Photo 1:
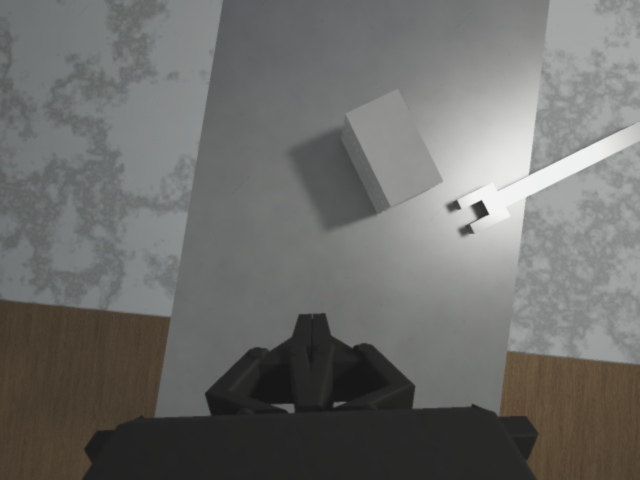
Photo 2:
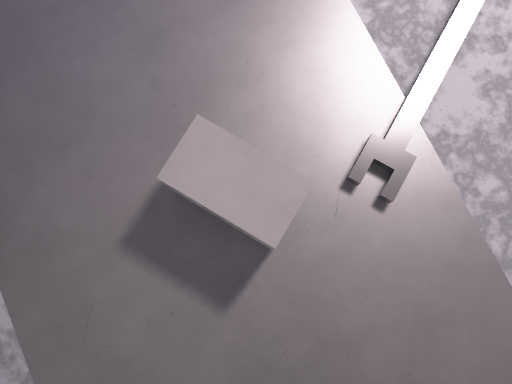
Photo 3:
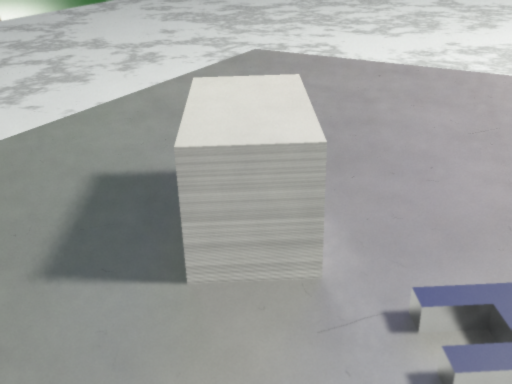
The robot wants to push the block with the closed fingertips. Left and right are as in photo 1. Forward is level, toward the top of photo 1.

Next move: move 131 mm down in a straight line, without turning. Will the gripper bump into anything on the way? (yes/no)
no
